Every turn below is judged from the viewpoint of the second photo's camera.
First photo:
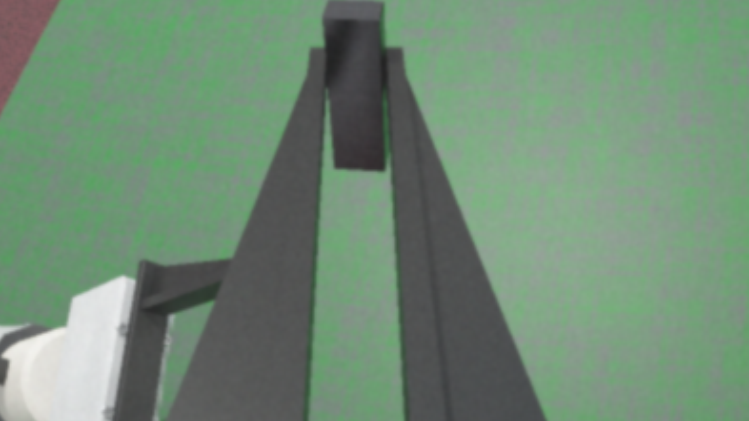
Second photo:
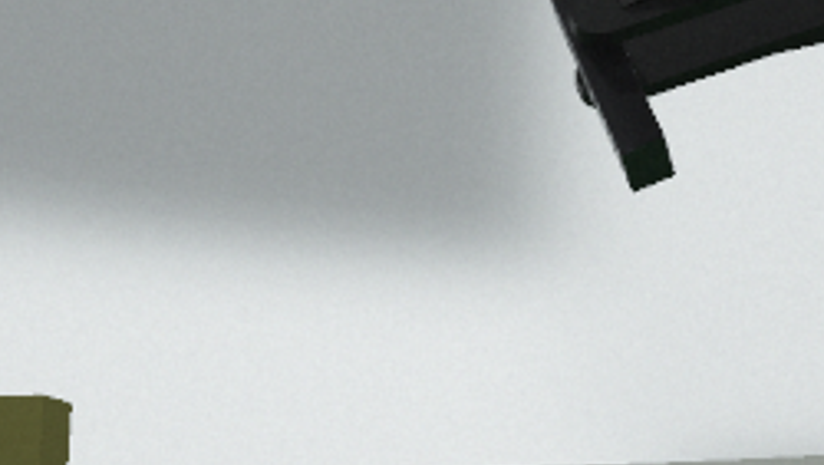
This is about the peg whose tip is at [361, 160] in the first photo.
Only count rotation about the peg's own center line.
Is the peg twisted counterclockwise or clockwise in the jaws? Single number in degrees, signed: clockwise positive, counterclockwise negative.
-9

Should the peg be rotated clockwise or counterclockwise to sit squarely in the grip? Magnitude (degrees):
9° clockwise

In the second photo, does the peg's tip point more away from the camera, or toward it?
Toward
